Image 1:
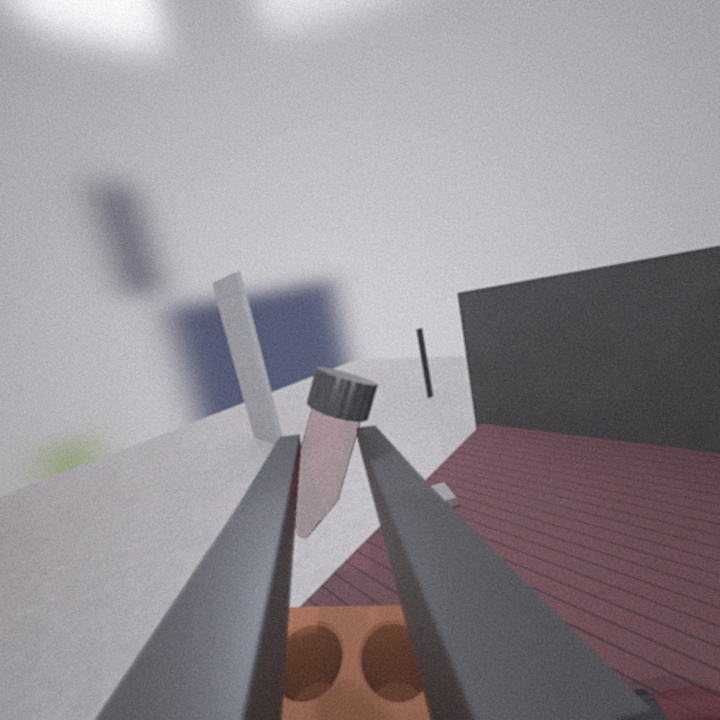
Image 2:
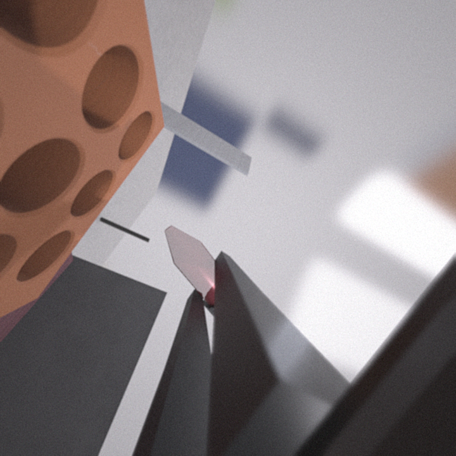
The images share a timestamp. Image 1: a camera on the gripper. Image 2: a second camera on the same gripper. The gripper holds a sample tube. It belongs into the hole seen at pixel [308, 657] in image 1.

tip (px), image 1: (302, 534)
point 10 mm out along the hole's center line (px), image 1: (304, 631)
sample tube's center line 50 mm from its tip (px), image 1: (340, 400)
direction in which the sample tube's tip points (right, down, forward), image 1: [-0.27, 0.96, 0.05]
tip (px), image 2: (168, 228)
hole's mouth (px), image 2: (95, 194)
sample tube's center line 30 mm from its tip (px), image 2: (202, 271)
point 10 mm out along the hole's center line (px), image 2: (119, 209)
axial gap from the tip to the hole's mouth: 28.5 mm
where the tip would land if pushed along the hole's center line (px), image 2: (115, 195)
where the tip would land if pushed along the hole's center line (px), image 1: (310, 600)

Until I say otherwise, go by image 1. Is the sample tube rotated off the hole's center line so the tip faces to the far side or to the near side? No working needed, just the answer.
near side

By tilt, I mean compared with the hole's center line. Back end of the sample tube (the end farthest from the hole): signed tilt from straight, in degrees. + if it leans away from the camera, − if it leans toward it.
1.8°

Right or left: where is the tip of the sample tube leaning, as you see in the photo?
left

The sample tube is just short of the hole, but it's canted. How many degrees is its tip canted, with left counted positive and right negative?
+21.0°

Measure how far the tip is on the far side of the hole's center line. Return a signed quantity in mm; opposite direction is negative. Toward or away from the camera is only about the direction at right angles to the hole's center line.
18.9

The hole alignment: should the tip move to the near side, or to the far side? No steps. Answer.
near side

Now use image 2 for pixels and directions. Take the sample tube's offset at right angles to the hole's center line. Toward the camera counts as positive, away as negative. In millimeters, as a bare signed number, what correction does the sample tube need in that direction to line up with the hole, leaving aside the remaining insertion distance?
18.6

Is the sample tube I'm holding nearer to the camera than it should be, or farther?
It's farther than it should be.
